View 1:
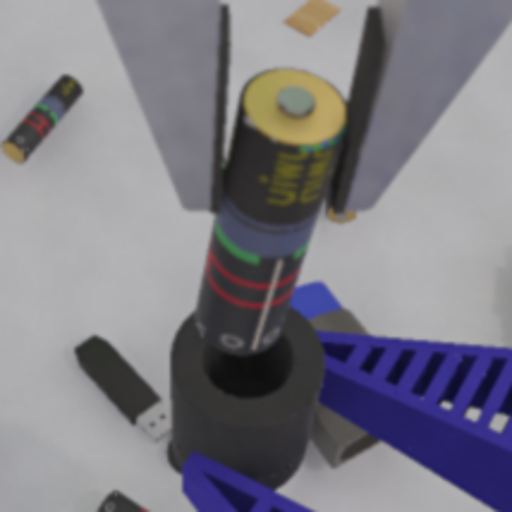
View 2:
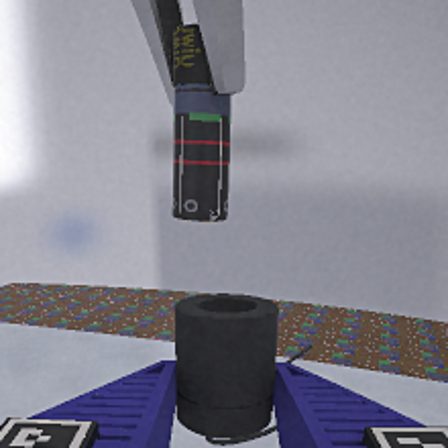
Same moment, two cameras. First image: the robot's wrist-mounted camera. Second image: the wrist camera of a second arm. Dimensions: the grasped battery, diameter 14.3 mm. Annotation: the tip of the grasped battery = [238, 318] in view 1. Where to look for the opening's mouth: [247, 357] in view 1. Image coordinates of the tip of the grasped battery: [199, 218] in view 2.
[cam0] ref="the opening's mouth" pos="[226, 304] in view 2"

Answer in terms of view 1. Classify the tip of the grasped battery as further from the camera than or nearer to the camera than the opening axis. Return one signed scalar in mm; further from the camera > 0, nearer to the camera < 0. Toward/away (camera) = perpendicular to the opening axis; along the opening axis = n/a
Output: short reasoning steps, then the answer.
View 1: tip at [238, 318], opening at [247, 357]
View 2: tip at [199, 218], opening at [226, 304]
Let g be the gap along the axis, d the offset away from view 1's camera, and s the offset to the right in view 1
s ≈ -2.2 mm
In view 1 it looks 6.2 mm out along the axis: 0.5 g + 0.87 d + 0.01 s = 6.2
In view 2 it looks 22.6 mm out along the axis: 0.97 g + 0.11 d - 0.21 s = 22.6
Solving: g = 23.5 mm, d = -6.4 mm
Answer: -6.4

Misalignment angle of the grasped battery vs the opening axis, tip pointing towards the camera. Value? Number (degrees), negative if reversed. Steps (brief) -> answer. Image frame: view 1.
Tip at [238, 318]
50 mm back along its center line: [295, 105]
If it were straight, that would be at [254, 107]
The difference has a component of 6.8 px further from the camera
At about 5.82 px/mm, that's 6.8 / 5.82 = 1.2 mm
Its upper end leans asin(1.2 / 50) = 1° that way, so its tip points nearer to the camera
Answer: +1

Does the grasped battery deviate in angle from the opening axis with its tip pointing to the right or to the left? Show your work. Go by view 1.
Tip at [238, 318]
50 mm back along its center line: [295, 105]
If it were straight, that would be at [254, 107]
The difference has a component of 40.1 px to the right
At about 7.98 px/mm, that's 40.1 / 7.98 = 5.0 mm
Its upper end leans asin(5.0 / 50) = 6° that way, so its tip points to the left
Answer: Left
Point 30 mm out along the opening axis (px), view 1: [257, 264]
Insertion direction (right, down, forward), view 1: [0.01, 0.53, 0.85]
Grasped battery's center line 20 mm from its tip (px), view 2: [201, 142]
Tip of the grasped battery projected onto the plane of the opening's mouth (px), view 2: [201, 305]
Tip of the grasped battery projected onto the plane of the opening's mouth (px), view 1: [232, 387]

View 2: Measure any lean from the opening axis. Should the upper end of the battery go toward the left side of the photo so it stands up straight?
Yes

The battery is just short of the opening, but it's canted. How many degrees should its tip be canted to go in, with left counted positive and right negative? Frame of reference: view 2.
-4°
